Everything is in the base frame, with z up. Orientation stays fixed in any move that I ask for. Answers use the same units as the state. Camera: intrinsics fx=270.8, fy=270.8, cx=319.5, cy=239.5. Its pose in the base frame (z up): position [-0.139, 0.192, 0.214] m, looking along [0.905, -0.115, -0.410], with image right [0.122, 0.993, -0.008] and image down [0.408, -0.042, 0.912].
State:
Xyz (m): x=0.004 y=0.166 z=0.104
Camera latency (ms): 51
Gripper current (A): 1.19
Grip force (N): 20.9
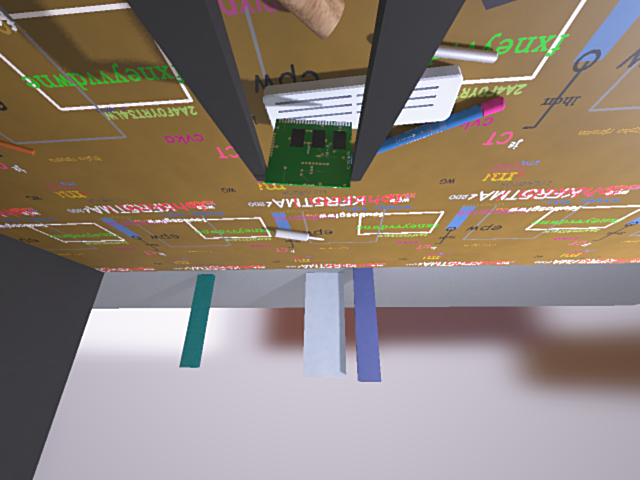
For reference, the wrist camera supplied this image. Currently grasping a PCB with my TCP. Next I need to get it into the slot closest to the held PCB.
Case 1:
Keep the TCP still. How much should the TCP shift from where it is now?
x=0.000 y=0.000 z=0.000
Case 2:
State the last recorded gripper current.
1.19 A
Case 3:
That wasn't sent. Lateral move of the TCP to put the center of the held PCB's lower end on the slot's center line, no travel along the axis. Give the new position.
x=0.003 y=0.166 z=0.104
